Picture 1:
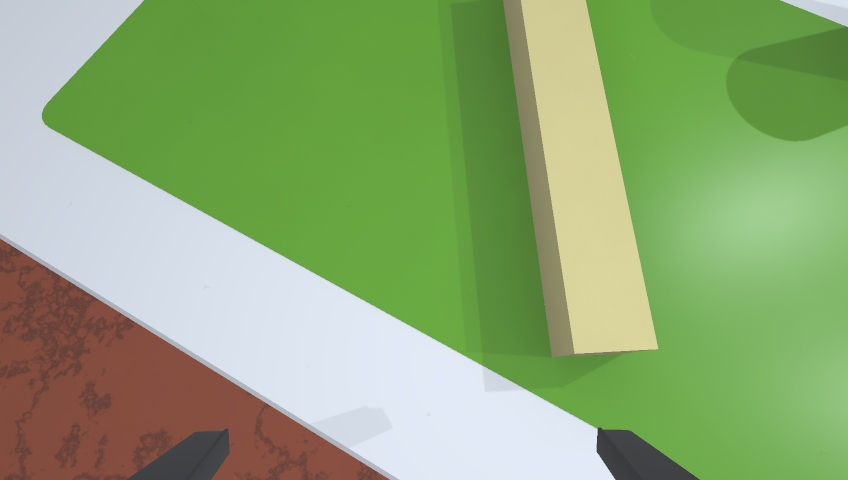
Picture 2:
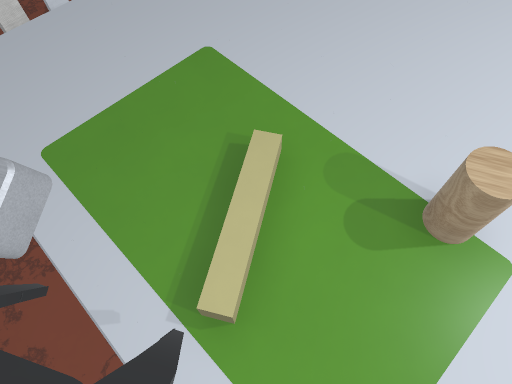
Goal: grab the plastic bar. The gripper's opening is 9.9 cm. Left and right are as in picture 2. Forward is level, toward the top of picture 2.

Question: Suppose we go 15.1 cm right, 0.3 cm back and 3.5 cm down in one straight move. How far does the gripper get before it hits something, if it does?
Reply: About 11.0 cm
